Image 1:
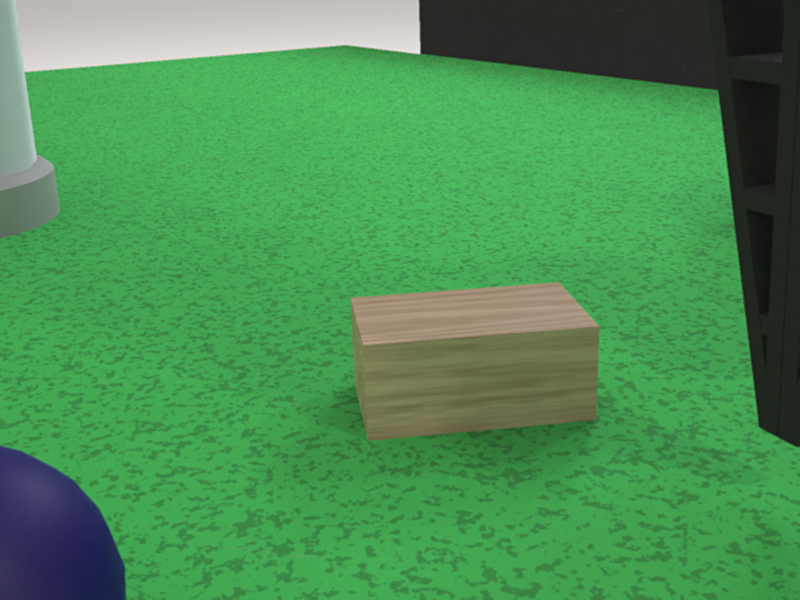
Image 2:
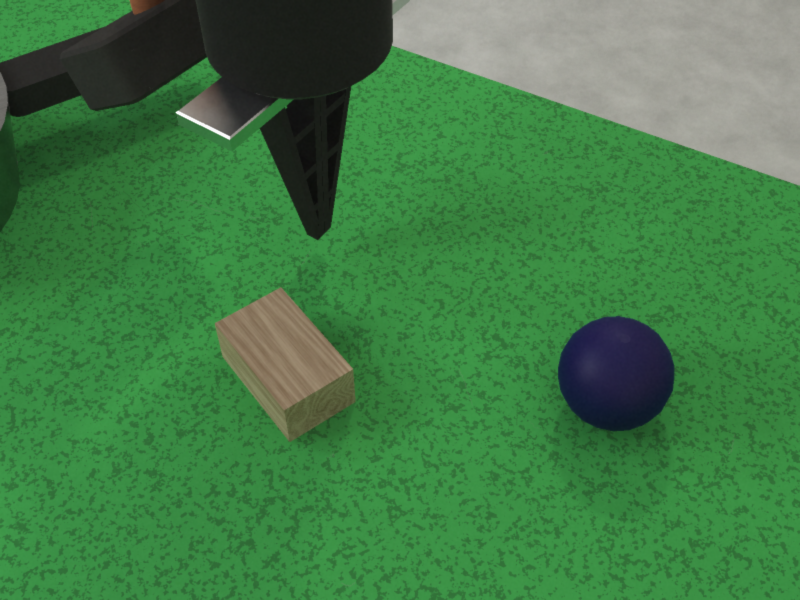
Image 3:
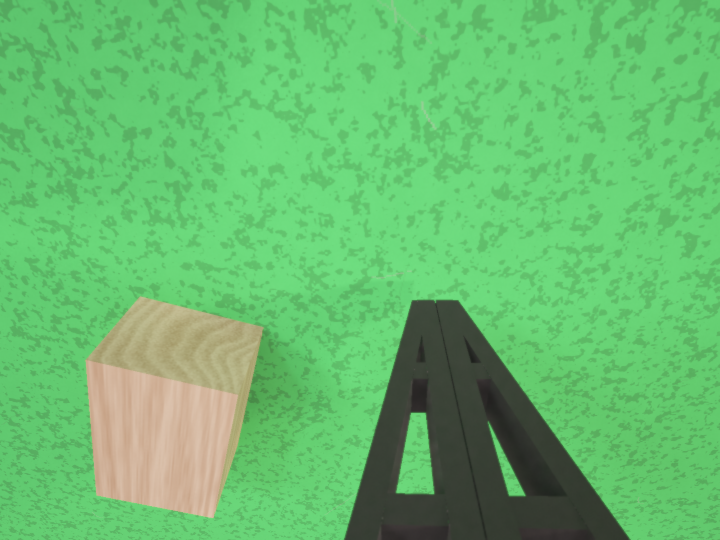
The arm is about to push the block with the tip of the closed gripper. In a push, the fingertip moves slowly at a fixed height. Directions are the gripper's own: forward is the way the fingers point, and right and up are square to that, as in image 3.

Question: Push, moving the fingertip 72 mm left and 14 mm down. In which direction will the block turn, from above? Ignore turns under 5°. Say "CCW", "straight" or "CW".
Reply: CCW
